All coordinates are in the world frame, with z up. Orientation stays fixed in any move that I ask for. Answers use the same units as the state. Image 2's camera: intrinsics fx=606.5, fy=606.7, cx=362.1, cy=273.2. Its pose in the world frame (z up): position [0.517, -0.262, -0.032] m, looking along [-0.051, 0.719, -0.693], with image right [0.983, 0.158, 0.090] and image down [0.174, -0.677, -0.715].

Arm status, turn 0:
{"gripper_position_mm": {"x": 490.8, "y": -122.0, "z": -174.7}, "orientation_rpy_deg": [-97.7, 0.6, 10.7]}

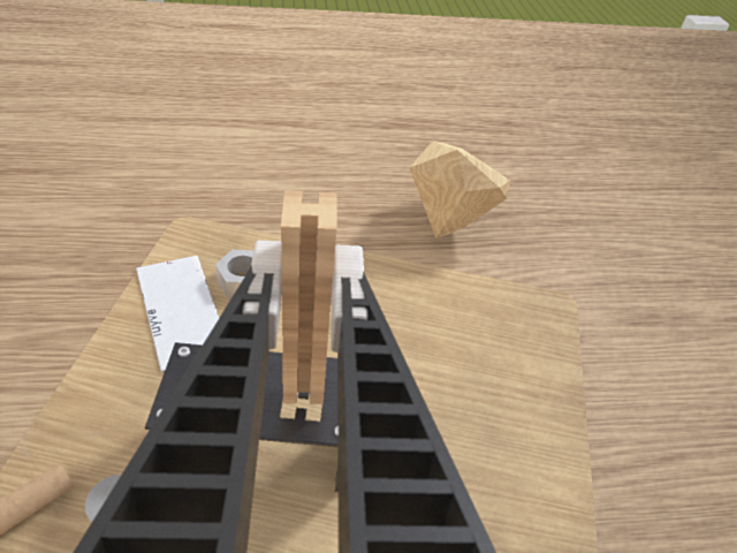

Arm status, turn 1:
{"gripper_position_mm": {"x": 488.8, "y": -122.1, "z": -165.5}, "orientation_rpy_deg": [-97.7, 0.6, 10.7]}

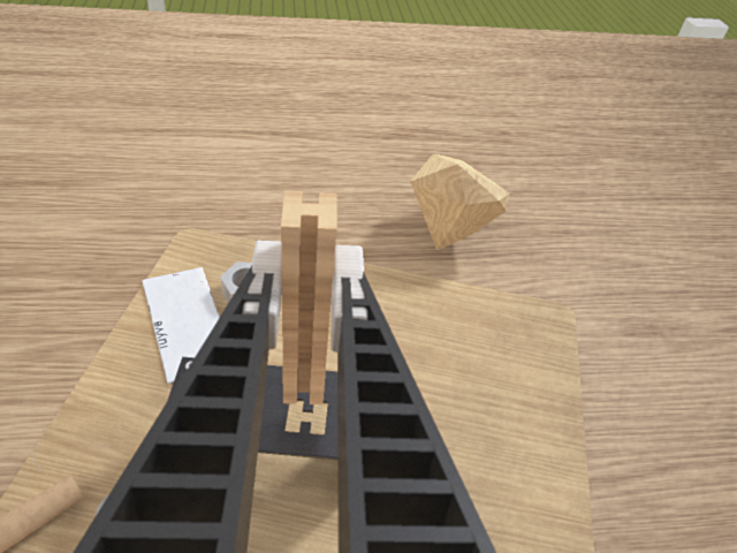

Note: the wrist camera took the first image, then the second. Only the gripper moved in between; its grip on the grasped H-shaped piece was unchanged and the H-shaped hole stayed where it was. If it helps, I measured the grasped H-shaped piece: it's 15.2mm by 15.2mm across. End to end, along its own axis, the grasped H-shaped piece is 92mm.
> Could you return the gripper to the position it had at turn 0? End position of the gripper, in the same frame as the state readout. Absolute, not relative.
{"x": 490.8, "y": -122.0, "z": -174.7}
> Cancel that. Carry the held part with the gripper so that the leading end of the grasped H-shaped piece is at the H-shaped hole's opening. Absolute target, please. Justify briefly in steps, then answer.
Now at {"x": 488.8, "y": -122.1, "z": -165.5}
Move by {"x": 2.2, "y": -2.6, "z": -15.7}
x: 488.8 + 2.2 = 491.0
y: -122.1 - 2.6 = -124.7
z: -165.5 - 15.7 = -181.2
=> {"x": 491.0, "y": -124.7, "z": -181.2}
